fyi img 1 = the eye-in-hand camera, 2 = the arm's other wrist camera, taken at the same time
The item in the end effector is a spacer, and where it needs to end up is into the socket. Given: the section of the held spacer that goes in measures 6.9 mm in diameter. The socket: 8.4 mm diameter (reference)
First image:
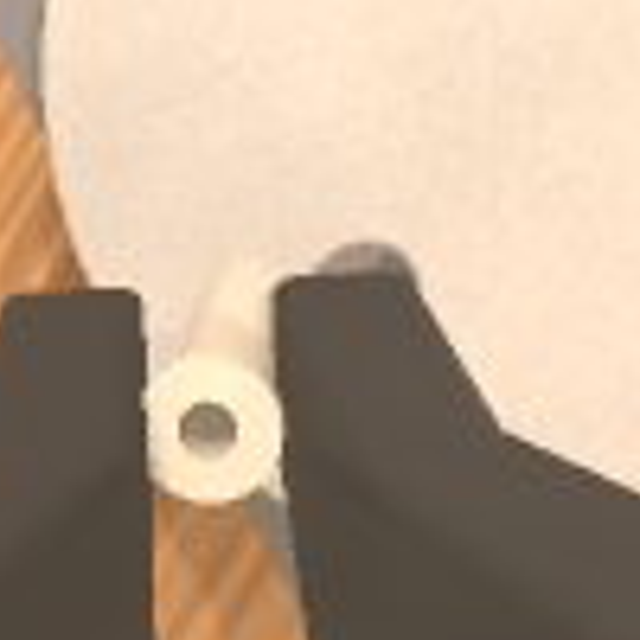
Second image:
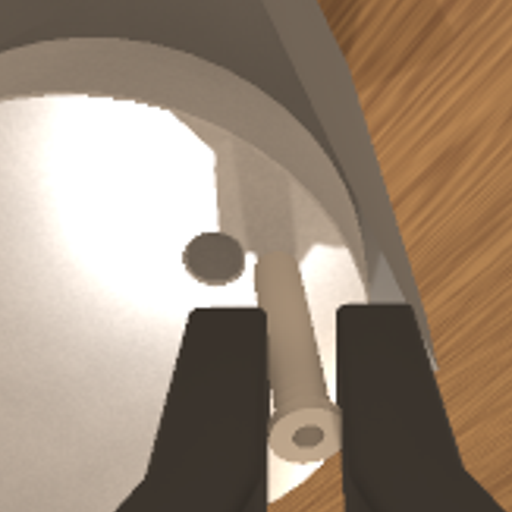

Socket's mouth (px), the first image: (365, 297)
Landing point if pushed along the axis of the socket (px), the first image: (249, 293)

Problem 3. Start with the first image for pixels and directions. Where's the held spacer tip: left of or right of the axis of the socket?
Left

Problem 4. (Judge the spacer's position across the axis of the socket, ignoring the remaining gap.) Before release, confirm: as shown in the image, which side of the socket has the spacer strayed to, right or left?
Left
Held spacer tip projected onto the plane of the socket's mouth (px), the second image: (276, 262)
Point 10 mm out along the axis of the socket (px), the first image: (378, 338)
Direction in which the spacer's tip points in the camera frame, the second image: [-0.14, -0.64, 0.76]
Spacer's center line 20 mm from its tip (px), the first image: (227, 373)

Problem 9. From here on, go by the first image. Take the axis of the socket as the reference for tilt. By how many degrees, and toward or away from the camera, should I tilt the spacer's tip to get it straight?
5 degrees, toward the camera.

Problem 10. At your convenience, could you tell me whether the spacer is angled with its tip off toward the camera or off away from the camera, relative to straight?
Away

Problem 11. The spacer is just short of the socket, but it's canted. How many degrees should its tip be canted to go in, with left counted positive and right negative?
+6°

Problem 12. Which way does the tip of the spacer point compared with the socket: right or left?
Right
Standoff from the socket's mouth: 2 mm
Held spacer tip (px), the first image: (250, 303)
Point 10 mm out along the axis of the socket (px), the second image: (210, 297)
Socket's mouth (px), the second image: (214, 259)
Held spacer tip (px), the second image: (276, 271)
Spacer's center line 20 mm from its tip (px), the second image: (293, 362)

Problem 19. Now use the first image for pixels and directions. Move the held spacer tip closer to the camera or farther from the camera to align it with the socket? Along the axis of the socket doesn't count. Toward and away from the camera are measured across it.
Farther

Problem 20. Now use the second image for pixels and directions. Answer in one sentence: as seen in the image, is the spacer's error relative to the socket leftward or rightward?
Its error is rightward.
